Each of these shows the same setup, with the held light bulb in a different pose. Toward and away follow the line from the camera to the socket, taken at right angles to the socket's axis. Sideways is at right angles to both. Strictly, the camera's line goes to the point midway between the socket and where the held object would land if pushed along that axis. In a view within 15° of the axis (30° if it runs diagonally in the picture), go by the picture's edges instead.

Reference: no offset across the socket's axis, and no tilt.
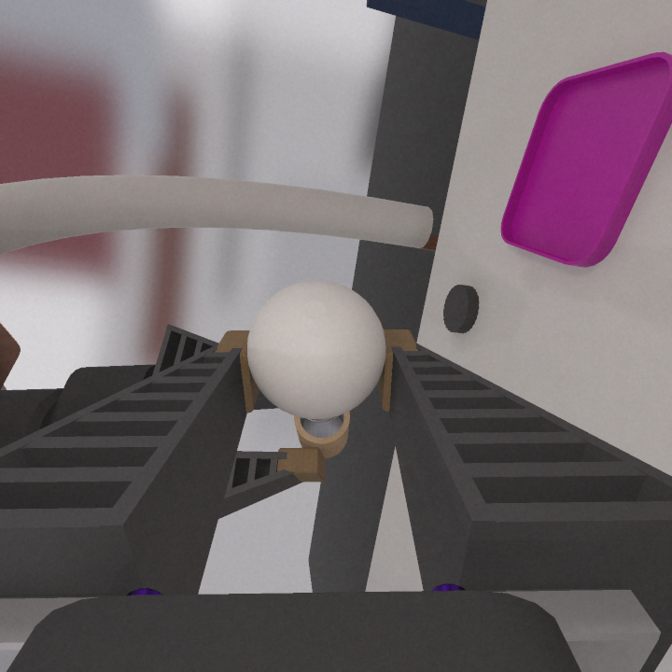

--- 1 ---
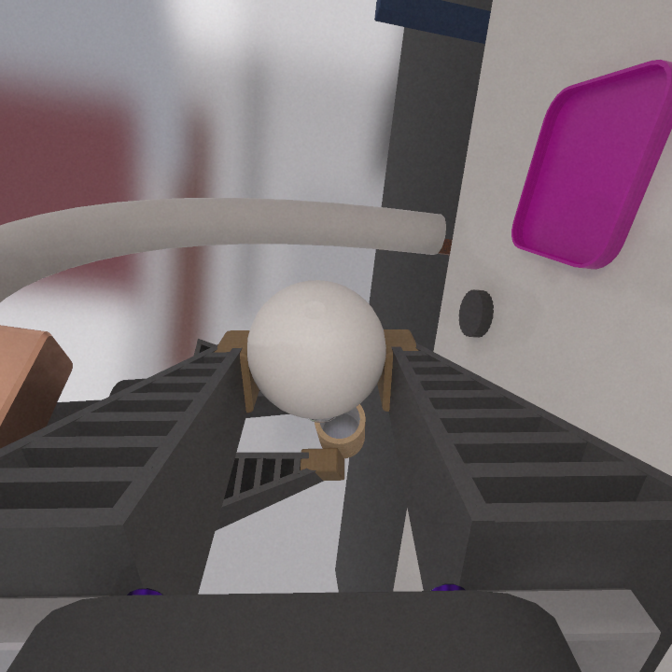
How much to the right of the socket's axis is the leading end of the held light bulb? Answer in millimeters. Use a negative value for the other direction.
-6.2

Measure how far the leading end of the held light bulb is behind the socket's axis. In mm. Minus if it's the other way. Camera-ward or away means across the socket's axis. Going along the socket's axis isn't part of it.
-3.3

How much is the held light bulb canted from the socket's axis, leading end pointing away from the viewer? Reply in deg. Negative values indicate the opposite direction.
2
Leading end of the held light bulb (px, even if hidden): (321, 401)

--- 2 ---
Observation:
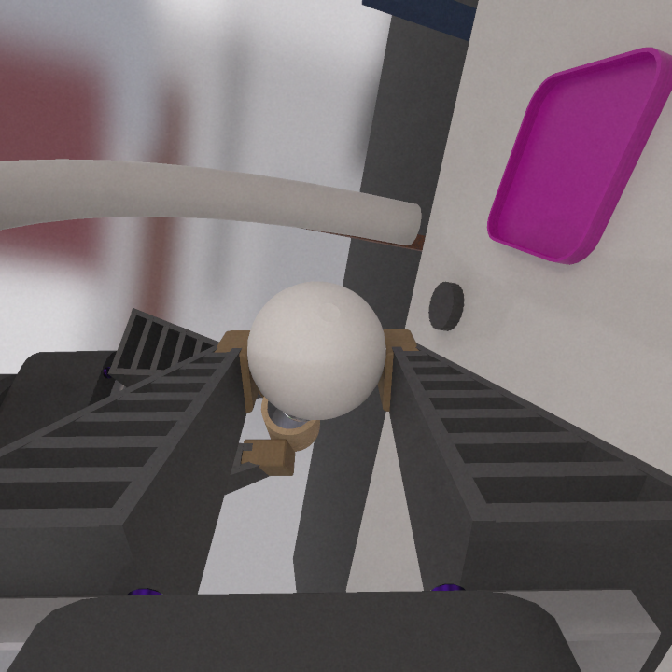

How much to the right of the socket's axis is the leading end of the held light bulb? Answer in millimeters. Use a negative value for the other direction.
4.3

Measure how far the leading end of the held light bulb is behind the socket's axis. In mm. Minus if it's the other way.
-1.2

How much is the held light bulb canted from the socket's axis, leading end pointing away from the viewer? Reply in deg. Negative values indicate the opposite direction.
2
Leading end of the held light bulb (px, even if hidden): (301, 400)

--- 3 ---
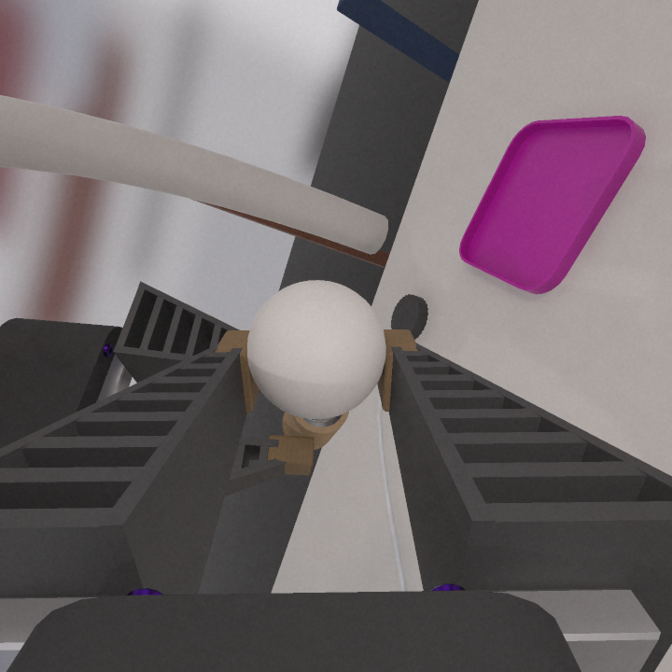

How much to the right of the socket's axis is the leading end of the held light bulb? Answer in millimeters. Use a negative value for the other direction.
-0.3

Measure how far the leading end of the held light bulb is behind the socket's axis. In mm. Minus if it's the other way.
-0.2

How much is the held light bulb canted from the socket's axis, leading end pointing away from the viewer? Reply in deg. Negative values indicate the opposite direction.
7
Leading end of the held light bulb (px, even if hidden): (321, 401)

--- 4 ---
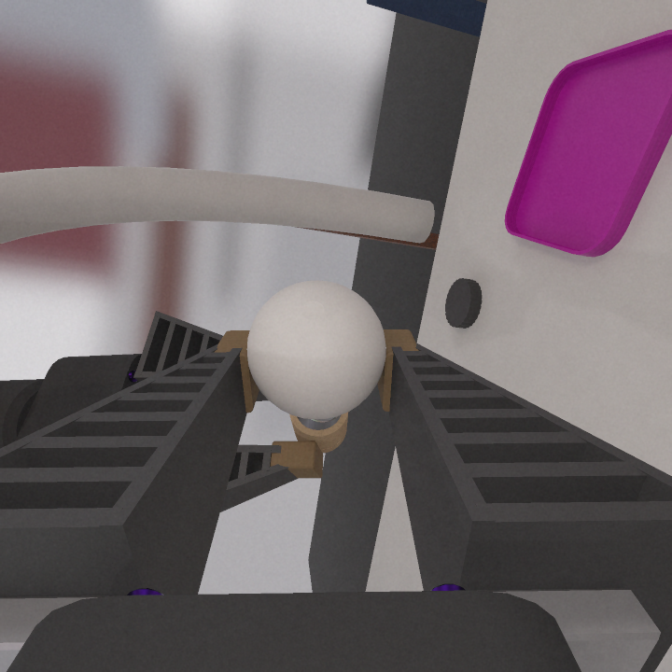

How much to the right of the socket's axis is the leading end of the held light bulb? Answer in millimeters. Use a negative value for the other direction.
1.6

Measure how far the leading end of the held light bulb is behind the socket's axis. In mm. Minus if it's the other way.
0.6

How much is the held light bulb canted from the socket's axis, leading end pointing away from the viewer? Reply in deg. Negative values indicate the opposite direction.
0
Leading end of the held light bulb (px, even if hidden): (322, 401)

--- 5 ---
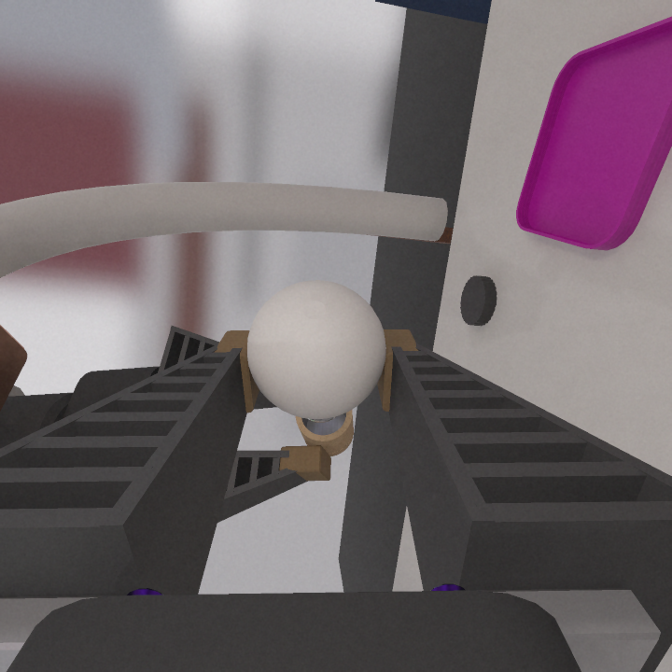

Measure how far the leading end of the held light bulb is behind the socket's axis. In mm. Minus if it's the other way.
0.2
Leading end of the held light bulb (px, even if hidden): (321, 401)

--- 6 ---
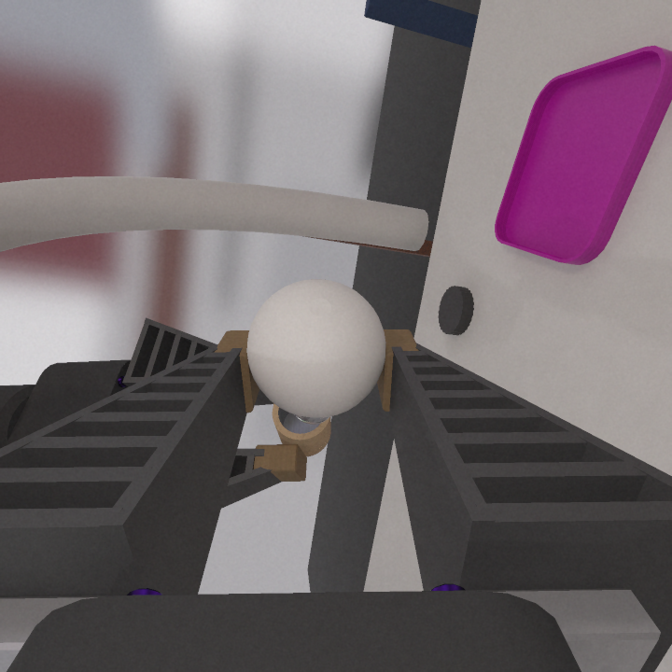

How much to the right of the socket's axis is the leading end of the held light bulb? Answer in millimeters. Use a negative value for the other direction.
4.8

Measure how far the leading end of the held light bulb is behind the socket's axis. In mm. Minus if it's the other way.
-1.0
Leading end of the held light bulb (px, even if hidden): (313, 403)

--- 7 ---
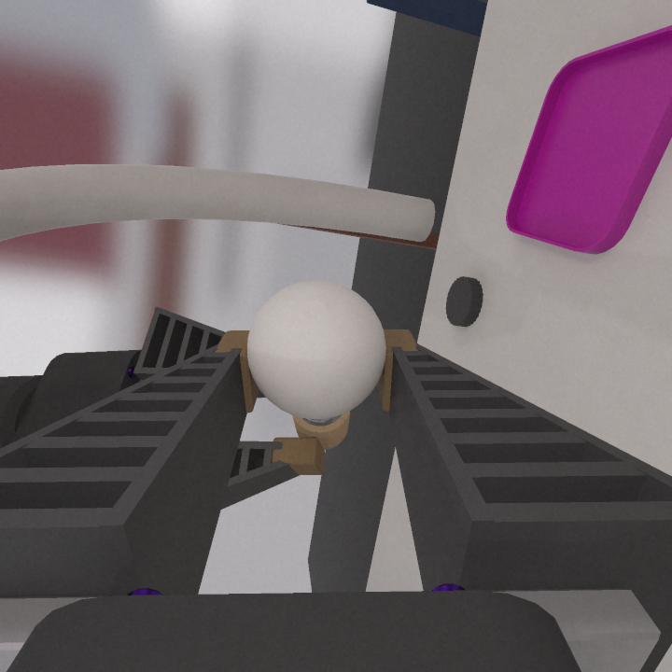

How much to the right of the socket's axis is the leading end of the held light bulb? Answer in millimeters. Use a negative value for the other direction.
0.0

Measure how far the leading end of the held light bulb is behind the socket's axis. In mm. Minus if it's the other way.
-0.1

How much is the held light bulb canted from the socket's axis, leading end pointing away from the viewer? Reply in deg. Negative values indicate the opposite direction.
0
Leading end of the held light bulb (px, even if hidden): (320, 401)
